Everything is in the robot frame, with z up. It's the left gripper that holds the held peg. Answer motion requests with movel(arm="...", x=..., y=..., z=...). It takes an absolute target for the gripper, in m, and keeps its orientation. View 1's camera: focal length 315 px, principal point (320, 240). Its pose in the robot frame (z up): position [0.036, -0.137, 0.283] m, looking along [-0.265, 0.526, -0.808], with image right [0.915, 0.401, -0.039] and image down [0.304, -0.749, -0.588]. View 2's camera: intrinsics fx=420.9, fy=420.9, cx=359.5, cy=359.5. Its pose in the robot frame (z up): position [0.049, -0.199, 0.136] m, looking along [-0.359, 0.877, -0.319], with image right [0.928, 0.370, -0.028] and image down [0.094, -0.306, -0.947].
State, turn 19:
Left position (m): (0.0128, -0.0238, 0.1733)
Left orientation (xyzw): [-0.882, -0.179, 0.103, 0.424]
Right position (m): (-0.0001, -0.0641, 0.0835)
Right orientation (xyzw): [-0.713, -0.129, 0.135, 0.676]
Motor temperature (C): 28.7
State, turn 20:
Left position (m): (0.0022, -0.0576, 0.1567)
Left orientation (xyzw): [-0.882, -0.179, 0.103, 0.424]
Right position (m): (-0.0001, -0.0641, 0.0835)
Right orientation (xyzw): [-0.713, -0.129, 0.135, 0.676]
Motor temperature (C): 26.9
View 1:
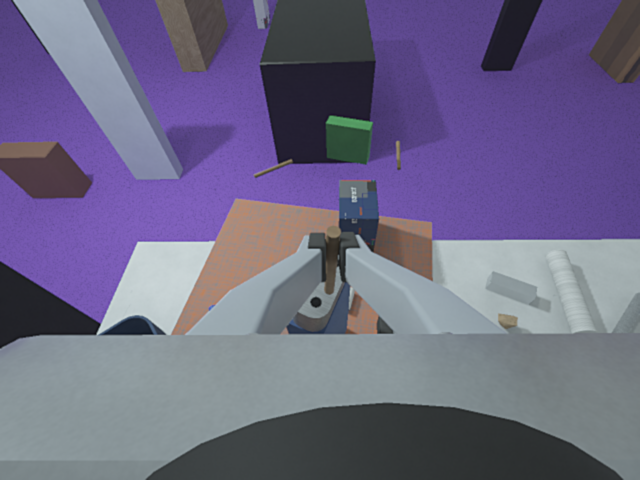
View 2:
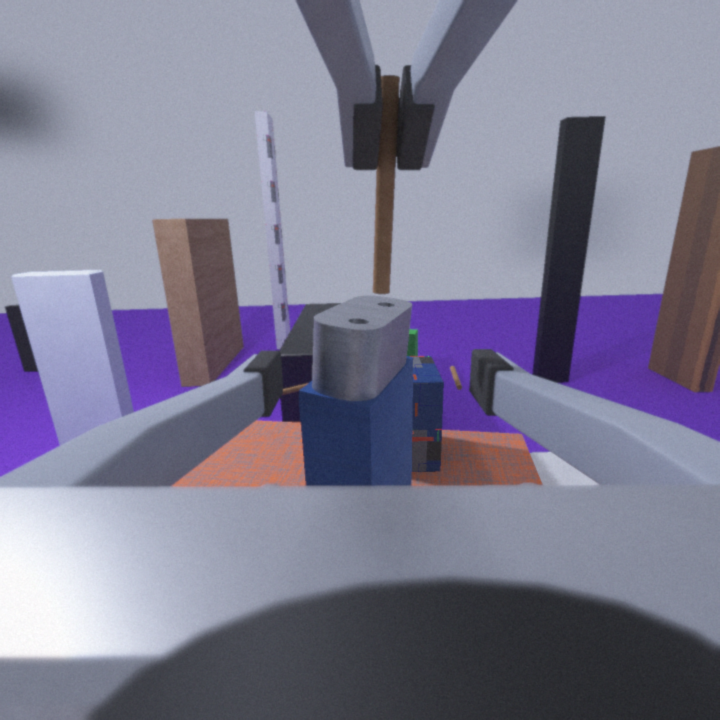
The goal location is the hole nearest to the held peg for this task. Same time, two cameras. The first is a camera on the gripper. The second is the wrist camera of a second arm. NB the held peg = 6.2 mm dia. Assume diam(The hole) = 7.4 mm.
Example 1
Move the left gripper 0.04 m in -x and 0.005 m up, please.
movel(arm="left", x=-0.0378, y=-0.0576, z=0.1617)
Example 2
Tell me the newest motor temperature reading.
26.9 C
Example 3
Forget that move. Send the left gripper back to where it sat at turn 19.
movel(arm="left", x=0.0128, y=-0.0238, z=0.1733)
